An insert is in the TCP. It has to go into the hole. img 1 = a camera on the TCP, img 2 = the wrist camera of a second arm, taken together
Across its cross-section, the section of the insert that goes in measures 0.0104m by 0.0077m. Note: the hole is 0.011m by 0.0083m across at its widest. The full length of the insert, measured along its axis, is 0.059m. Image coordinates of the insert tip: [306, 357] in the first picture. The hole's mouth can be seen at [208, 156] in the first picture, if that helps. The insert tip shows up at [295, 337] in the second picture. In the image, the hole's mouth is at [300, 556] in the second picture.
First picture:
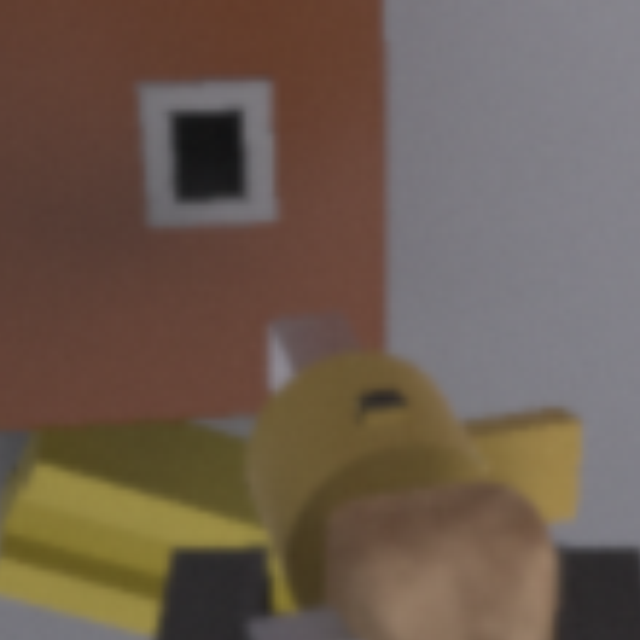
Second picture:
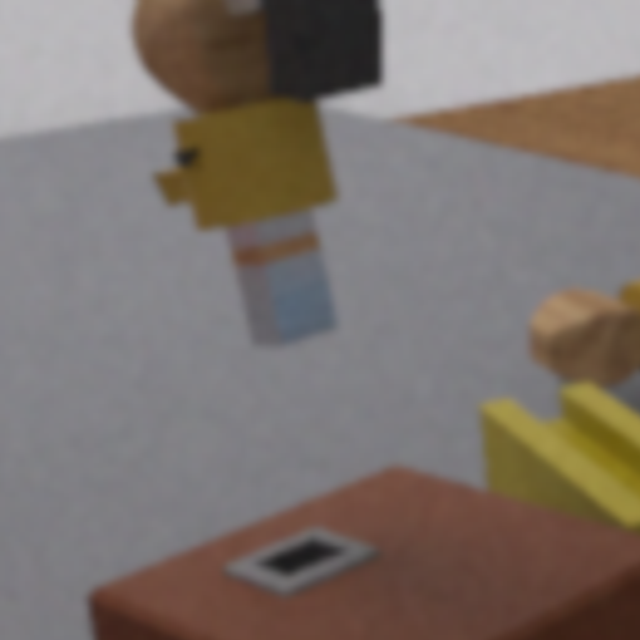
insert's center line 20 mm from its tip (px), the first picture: [354, 459]
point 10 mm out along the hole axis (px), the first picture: [210, 193]
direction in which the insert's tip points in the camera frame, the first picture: [-0.28, -0.51, 0.82]
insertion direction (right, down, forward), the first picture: [-0.12, -0.52, 0.85]
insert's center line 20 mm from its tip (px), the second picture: [266, 205]
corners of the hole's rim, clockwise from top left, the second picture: [253, 563], [312, 537], [348, 550], [288, 576]
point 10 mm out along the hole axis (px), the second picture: [292, 492]
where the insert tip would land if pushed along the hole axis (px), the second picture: [318, 519]
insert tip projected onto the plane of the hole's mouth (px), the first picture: [290, 235]
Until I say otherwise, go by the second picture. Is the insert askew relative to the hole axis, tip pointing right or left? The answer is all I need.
right
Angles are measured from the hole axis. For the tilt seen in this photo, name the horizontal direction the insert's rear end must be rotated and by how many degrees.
Right, 5°
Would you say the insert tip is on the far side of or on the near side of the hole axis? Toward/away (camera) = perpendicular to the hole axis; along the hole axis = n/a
far side
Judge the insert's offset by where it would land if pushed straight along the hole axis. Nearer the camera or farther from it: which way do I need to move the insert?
Nearer the camera.
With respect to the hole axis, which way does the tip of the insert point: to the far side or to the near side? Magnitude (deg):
8° to the near side
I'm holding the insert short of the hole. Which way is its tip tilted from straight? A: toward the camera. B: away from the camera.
A
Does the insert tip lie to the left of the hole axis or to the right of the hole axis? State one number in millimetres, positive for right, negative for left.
3.2
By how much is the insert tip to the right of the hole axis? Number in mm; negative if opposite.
3.2
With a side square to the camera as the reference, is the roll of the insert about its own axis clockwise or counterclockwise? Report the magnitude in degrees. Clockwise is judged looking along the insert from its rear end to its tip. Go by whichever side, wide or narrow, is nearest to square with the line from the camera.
Can't tell exactly from this view: probably between 31° counterclockwise and 64° counterclockwise. I'd look again from closer, or from another side.
